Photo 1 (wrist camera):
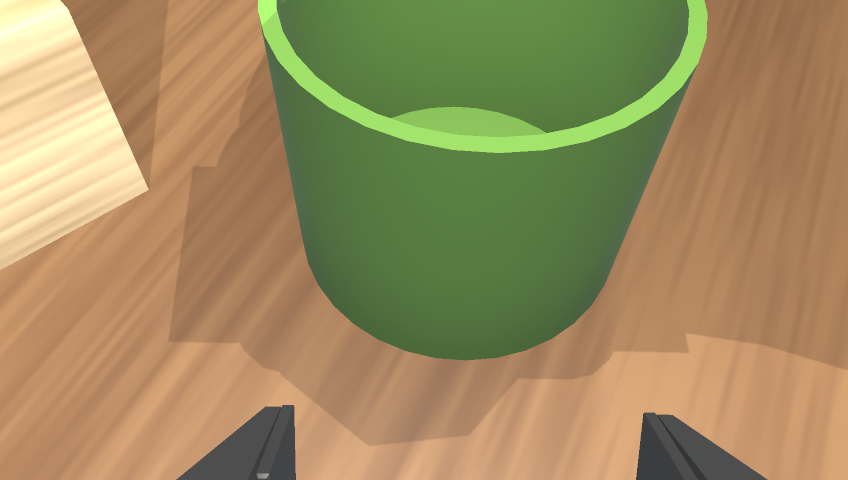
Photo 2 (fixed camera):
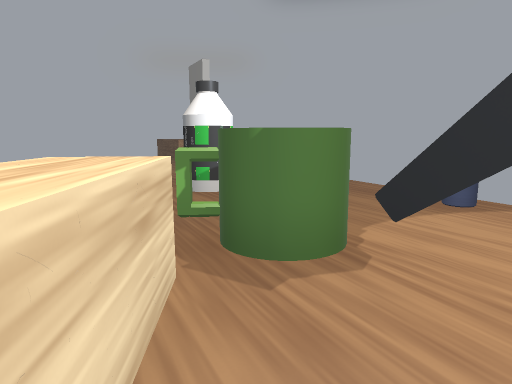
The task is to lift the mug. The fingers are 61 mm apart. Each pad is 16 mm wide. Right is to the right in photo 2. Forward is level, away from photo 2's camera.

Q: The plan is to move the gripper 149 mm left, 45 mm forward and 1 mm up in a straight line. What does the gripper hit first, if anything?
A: The mug
